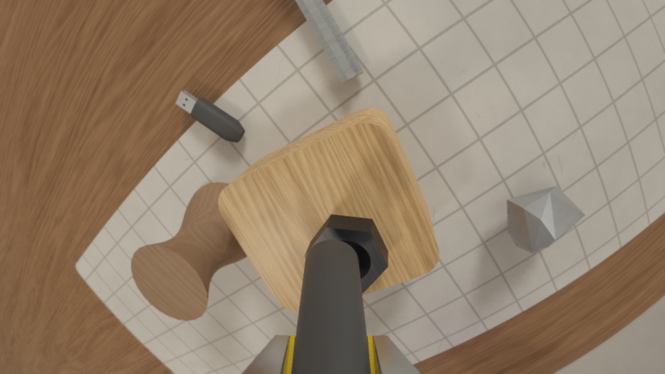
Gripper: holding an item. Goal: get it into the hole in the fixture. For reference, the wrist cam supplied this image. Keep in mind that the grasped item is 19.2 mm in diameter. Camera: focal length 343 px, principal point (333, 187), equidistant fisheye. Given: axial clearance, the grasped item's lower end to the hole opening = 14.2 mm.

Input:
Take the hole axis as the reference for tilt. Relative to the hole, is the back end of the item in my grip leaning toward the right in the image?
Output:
Yes

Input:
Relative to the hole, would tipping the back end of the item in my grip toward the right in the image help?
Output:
No

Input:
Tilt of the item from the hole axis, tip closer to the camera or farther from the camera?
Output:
farther

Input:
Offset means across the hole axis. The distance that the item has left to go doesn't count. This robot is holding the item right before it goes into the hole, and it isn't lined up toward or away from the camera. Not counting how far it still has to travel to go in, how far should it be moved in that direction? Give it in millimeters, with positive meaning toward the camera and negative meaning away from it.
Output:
-7.9 mm

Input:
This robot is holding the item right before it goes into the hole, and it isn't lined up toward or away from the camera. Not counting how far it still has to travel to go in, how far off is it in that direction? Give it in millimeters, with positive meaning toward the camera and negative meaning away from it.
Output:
+7.9 mm

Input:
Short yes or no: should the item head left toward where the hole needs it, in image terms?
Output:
No

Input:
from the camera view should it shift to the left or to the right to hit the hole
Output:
to the right
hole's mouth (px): (345, 262)
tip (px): (331, 262)
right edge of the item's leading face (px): (357, 266)
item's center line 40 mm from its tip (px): (331, 343)
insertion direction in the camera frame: [0.15, -0.35, 0.92]
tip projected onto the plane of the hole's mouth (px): (337, 243)
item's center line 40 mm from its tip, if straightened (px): (309, 342)
